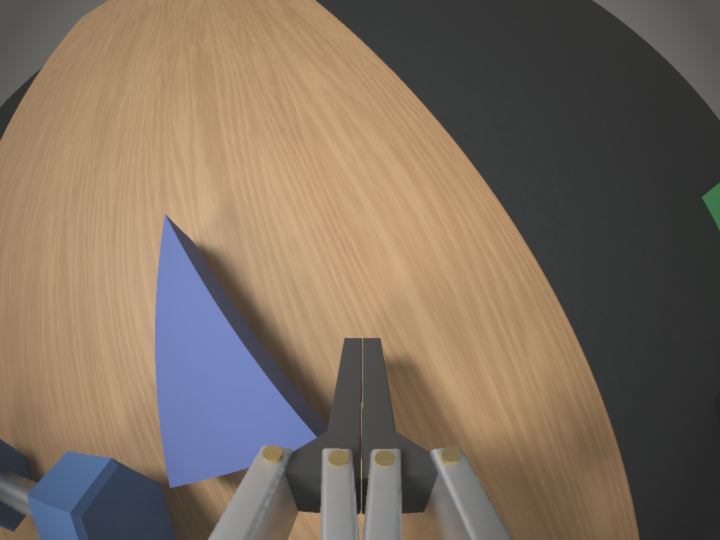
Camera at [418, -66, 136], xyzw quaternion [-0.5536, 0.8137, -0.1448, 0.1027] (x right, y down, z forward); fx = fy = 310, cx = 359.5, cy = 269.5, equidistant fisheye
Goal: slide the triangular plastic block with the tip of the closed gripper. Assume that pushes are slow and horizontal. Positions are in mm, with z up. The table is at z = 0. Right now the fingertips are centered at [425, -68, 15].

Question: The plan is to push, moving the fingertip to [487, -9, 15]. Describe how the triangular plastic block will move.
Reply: It slides, and turns counterclockwise by about 10° (seen from above).

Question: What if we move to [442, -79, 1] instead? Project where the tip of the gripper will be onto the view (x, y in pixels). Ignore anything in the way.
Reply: [370, 319]

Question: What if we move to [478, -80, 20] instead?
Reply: [341, 231]

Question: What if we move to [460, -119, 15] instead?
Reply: [440, 241]

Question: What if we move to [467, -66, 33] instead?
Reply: [315, 252]
